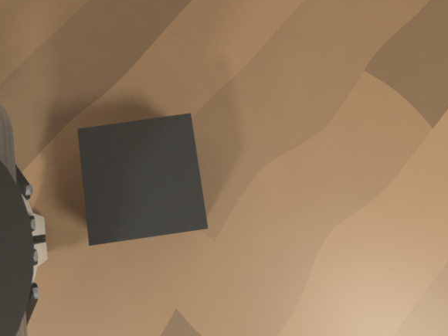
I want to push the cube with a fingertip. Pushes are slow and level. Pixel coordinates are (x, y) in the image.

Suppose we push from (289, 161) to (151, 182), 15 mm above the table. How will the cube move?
It slides along with almost no turn.
